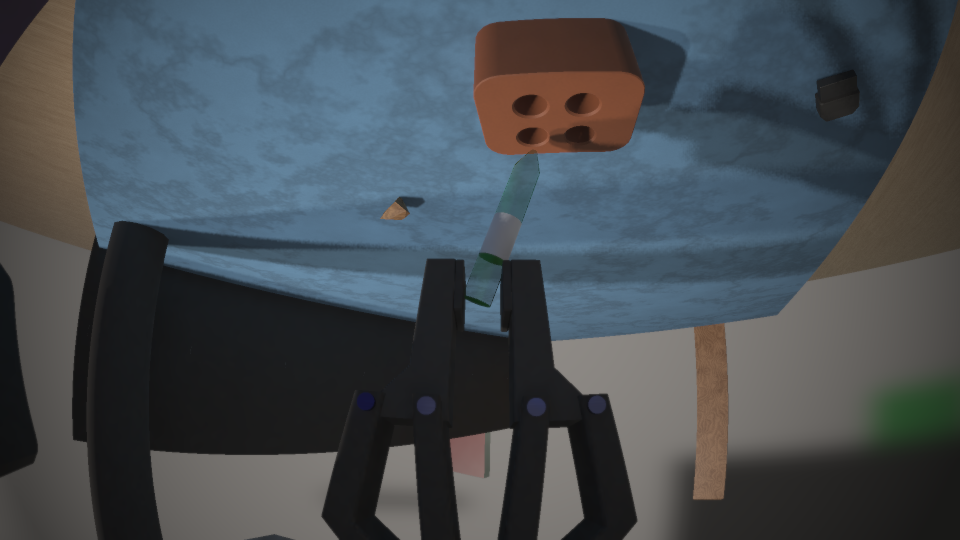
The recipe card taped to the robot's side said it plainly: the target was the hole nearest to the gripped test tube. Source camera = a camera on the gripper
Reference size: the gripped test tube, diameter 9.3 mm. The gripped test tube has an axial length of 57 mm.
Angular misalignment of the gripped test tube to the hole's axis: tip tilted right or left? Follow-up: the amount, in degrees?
Right, 20°
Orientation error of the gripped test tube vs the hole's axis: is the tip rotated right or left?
Right
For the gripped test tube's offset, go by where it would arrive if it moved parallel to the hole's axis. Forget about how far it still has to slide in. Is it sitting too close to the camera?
Yes
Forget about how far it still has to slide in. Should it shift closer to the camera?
No
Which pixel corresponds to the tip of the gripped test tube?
(534, 151)
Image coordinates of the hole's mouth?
(532, 137)
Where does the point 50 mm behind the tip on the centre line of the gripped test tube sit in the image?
(484, 279)
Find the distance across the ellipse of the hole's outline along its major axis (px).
30 px
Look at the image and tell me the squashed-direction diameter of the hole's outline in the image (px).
17 px
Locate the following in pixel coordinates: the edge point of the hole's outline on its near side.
(532, 128)
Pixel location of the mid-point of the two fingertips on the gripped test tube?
(483, 273)
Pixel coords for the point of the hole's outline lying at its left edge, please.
(518, 138)
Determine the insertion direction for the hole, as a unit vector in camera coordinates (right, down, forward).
[0.02, -0.96, 0.28]
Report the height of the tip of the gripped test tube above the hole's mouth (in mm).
8 mm
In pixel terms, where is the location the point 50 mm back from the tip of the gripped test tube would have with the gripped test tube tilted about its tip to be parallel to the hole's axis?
(540, 289)
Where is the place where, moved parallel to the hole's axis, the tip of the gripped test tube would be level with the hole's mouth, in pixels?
(532, 133)
